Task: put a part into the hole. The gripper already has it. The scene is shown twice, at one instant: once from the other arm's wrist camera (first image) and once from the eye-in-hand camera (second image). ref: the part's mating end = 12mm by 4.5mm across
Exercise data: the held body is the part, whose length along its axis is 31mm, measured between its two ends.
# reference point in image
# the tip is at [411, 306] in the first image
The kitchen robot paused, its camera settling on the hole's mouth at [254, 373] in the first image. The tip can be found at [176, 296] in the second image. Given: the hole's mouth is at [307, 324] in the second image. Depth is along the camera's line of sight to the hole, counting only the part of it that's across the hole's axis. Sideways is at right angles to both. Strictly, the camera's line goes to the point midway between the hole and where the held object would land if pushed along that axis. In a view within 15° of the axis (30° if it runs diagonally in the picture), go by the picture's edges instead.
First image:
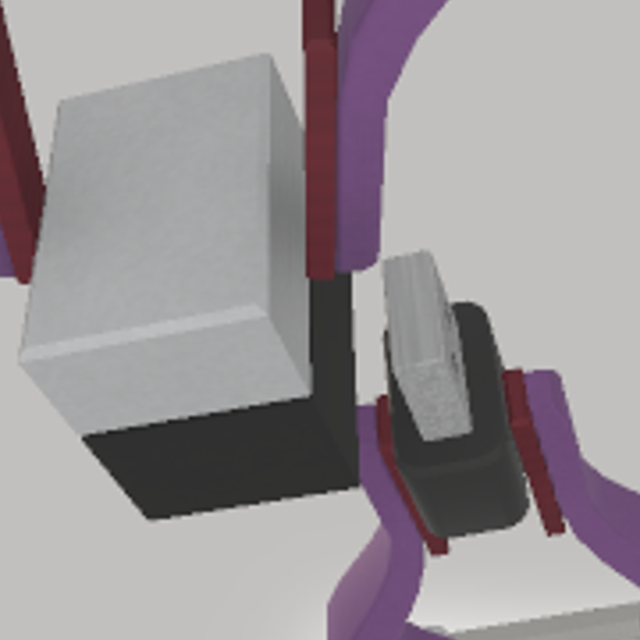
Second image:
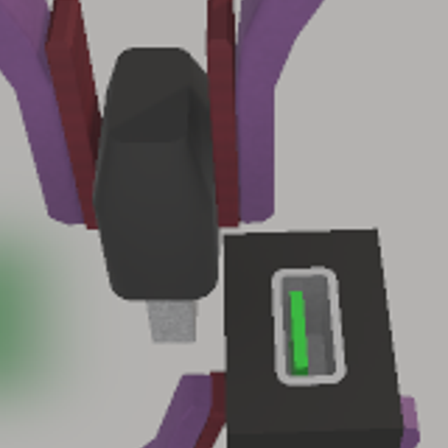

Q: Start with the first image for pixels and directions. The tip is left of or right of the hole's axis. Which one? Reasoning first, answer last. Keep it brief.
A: Tip at [411, 306], hole at [254, 373]
Gap along the axis ≈ 0.1 mm
Pushed straight in, it lands at [411, 305]
Its miss has a component of 170.0 px right
Scale that way ≈ 11.78 px/mm
Offset = 170.0 / 11.78 = 14.4 mm
Final answer: Right

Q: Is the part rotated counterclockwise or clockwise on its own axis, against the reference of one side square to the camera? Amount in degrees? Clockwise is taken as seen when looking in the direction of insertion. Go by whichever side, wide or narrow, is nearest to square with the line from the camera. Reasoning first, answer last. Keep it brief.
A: Across its tip, its midline runs from [385, 312] to [437, 301]
Square to the camera, that would run from [386, 316] to [436, 297]
So it's rolled about 12° counterclockwise
Final answer: Counterclockwise, 12°
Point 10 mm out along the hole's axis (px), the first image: [289, 432]
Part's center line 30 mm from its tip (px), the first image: [478, 476]
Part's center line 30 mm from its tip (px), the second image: [151, 97]
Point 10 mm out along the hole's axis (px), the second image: [310, 268]
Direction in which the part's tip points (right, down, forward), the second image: [-0.01, 0.62, 0.78]
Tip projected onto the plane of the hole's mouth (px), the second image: [176, 297]
